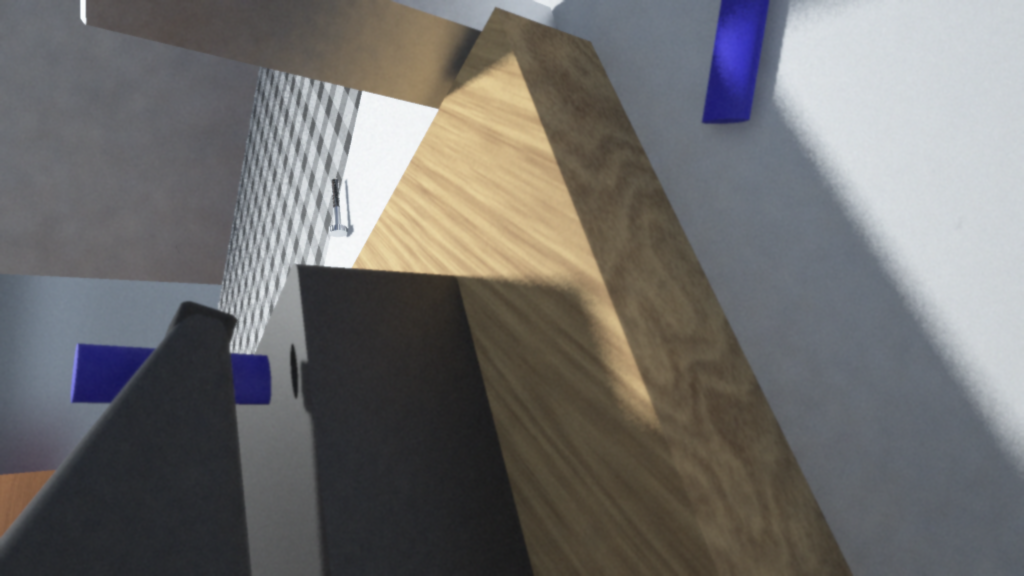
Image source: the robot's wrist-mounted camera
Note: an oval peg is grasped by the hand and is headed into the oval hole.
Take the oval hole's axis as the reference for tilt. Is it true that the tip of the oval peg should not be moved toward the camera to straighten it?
No
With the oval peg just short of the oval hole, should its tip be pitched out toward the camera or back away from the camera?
Out toward the camera
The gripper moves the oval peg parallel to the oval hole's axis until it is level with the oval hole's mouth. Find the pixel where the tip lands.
[294, 378]
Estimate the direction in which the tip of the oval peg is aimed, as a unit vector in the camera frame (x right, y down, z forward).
[0.76, 0.13, 0.64]
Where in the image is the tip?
[267, 379]
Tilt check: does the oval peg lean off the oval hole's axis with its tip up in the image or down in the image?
down
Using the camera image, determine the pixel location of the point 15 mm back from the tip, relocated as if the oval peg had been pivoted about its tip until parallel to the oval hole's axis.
[158, 382]
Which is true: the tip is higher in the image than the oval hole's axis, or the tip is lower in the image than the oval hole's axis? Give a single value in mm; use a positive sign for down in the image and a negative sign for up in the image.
+1
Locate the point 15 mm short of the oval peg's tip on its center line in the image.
[160, 375]
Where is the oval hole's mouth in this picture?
[294, 370]
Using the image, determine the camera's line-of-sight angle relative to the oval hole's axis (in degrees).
76.0
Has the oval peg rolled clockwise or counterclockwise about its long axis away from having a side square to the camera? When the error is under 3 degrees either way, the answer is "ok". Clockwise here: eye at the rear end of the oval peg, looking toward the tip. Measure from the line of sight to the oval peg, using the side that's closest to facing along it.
counterclockwise
